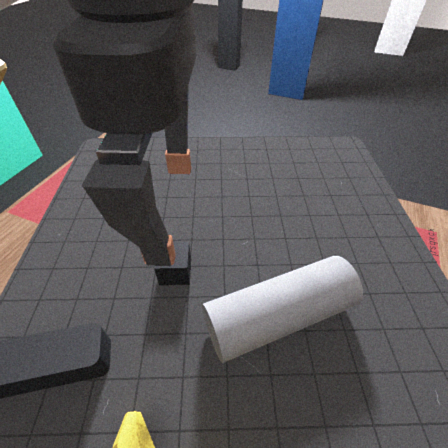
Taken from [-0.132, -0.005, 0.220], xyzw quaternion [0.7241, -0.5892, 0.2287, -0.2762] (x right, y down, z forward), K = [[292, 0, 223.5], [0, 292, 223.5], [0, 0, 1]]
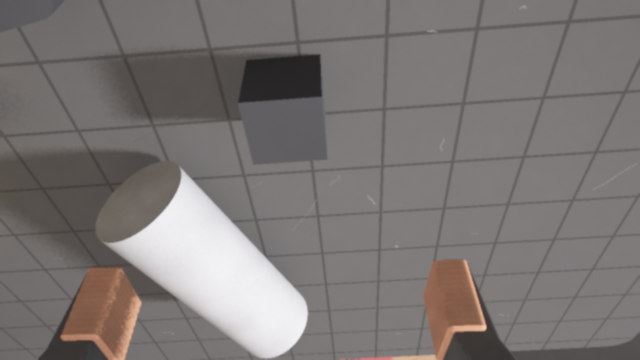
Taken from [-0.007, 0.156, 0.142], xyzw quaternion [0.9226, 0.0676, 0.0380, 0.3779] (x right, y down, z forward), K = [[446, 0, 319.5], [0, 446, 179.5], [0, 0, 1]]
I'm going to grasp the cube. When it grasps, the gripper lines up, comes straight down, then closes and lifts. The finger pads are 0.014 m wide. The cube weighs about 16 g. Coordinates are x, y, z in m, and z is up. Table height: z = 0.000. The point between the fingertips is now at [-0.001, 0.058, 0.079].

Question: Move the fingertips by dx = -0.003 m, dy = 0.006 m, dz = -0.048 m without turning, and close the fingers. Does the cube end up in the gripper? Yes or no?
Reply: No

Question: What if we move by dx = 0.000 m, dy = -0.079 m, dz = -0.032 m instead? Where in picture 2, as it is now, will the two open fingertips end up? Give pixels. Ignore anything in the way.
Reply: [179, 319] and [353, 315]

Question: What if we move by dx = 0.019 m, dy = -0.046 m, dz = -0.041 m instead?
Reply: [228, 260] and [417, 256]
